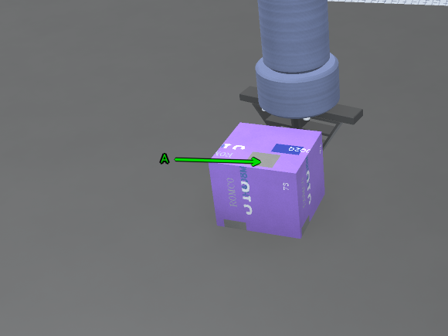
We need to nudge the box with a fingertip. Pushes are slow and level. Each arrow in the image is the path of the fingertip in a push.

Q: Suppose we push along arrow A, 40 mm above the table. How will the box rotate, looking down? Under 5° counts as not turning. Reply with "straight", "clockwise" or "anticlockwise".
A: straight
